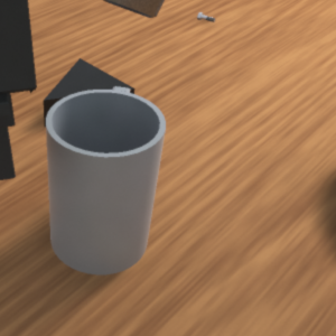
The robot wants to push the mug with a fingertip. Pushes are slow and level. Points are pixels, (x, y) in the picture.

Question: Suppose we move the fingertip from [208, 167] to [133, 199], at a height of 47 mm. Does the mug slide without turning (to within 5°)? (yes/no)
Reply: no

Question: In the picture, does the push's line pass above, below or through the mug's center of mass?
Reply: Below it

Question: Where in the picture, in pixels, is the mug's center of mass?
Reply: [103, 185]
